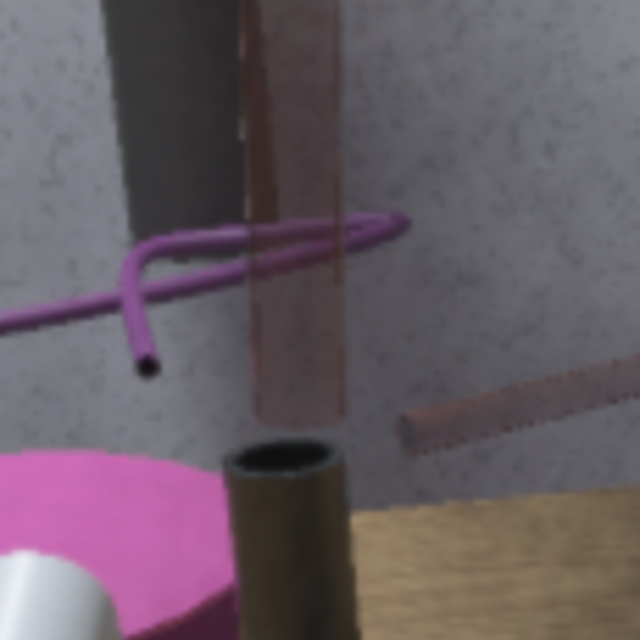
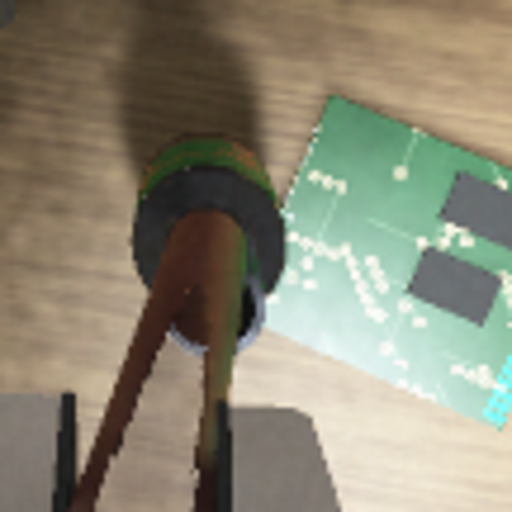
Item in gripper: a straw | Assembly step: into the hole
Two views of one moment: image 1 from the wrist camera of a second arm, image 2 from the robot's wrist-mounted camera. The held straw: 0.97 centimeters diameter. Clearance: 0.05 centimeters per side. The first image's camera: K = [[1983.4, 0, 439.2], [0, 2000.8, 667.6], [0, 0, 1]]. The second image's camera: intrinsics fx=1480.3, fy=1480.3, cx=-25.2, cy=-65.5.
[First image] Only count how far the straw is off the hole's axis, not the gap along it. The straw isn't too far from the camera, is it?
No, it isn't.
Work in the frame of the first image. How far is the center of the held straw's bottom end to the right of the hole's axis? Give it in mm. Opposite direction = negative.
+2.2
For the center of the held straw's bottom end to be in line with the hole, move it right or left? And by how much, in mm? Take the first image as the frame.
Left, 2.2 mm
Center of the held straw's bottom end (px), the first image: (300, 416)
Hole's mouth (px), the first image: (283, 456)
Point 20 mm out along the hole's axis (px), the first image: (265, 272)
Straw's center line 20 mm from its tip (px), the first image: (295, 218)
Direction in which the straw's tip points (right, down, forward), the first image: [0.00, 0.91, 0.40]
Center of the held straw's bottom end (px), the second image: (207, 248)
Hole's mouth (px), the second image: (212, 307)
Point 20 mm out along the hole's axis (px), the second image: (215, 353)
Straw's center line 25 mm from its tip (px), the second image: (195, 301)
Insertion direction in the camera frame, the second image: [0.14, -0.02, 0.99]
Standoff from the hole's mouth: 7.1 mm
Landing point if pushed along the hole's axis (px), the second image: (207, 236)
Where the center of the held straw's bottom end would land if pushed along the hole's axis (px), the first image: (306, 481)
